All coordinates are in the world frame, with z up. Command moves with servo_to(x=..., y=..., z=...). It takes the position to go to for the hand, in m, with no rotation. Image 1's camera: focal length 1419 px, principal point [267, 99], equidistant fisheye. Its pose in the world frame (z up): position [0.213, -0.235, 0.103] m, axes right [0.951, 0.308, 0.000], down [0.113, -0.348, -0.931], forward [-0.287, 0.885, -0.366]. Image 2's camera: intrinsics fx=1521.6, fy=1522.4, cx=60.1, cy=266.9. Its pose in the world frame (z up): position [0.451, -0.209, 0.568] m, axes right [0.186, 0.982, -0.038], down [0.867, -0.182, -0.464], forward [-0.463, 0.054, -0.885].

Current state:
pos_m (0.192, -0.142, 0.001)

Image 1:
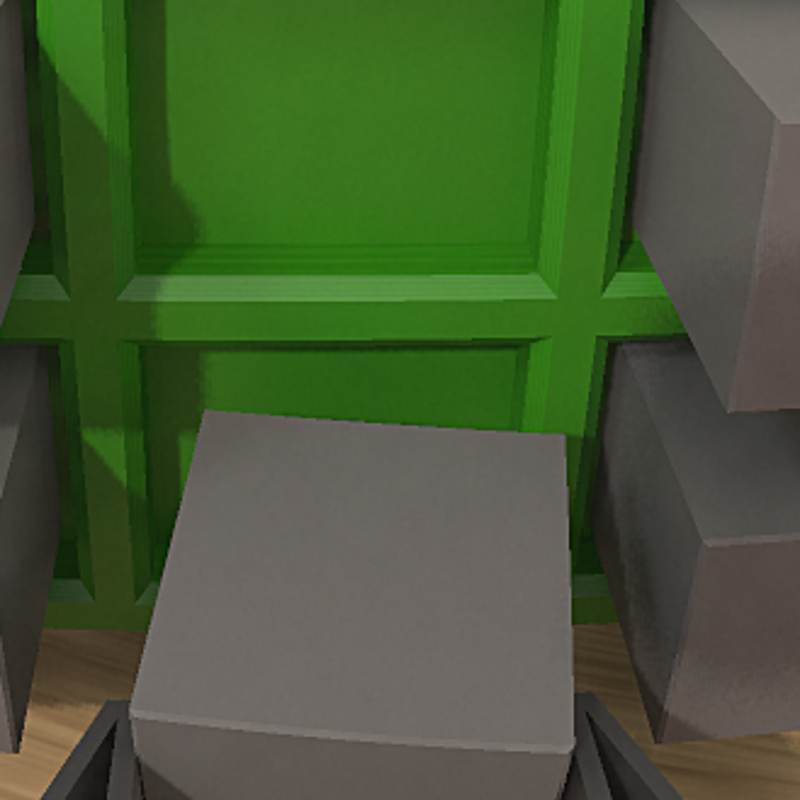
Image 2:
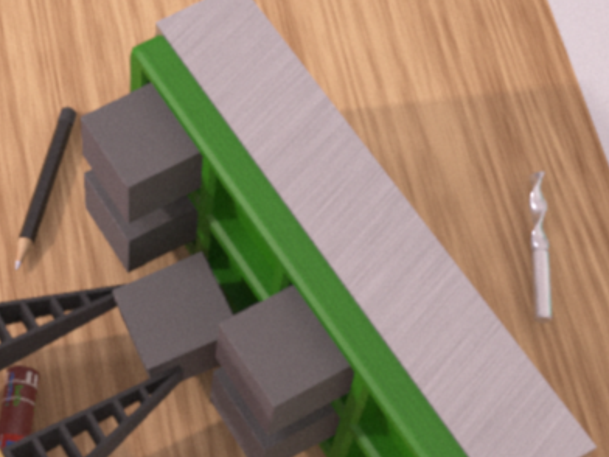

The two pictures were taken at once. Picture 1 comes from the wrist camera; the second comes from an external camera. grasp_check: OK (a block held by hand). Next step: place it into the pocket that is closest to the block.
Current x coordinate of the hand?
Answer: 0.192 m
